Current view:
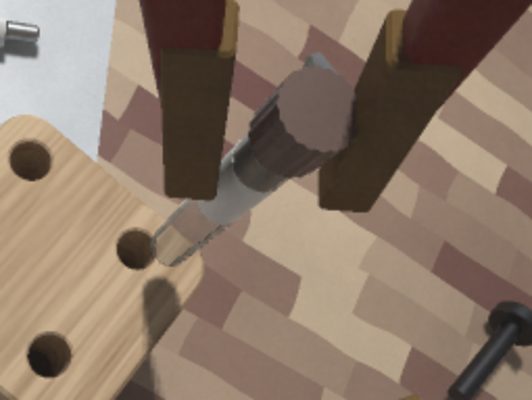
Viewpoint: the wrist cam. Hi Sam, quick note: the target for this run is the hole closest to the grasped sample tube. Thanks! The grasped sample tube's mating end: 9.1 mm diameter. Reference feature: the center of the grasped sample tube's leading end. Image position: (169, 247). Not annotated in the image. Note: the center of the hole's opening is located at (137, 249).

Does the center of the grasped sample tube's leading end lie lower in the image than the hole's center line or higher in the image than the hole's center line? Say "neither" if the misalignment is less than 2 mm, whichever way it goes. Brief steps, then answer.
Leading end at (169, 247), hole at (137, 249)
Gap along the axis ≈ 13.0 mm
Pushed straight in, it lands at (153, 260)
Its miss has a component of 9.9 px toward the bottom of the picture
Scale that way ≈ 4.02 px/mm
Offset = 9.9 / 4.02 = 2.5 mm
=> lower
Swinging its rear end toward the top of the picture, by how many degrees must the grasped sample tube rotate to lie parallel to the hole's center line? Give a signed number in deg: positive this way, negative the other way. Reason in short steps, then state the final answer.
Leading end at (169, 247)
50 mm back along its center line: (247, 175)
If it were straight, that would be at (261, 169)
The difference has a component of 7.6 px toward the bottom of the picture
At about 5.96 px/mm, that's 7.6 / 5.96 = 1.3 mm
Its rear end leans asin(1.3 / 50) = 1° that way, so its leading end points toward the top of the picture
=> 1
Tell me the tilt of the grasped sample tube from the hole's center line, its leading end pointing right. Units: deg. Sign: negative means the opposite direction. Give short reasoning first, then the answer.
Leading end at (169, 247)
50 mm back along its center line: (247, 175)
If it were straight, that would be at (261, 169)
The difference has a component of 14.6 px left
At about 5.88 px/mm, that's 14.6 / 5.88 = 2.5 mm
Its rear end leans asin(2.5 / 50) = 3° that way, so its leading end points right
=> 3
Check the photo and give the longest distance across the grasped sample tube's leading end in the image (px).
37 px
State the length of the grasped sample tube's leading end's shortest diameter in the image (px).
34 px
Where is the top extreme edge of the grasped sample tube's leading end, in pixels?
(169, 229)
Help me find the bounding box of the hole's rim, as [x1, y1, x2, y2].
[117, 229, 156, 269]
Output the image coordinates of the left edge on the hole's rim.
(117, 248)
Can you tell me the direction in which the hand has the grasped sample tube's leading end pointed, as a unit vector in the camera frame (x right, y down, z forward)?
[-0.23, 0.20, 0.95]
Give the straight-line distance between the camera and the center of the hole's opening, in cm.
17.2 cm
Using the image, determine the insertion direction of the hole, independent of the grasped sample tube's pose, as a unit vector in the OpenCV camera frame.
[-0.28, 0.22, 0.93]
